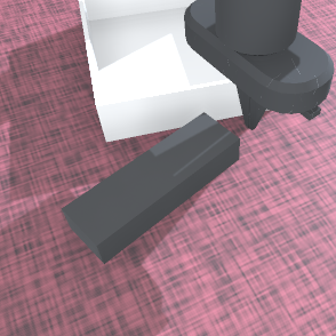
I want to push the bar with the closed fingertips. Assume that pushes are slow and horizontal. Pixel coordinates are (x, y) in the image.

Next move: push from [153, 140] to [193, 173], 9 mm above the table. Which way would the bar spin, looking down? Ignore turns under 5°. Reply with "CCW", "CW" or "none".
CW
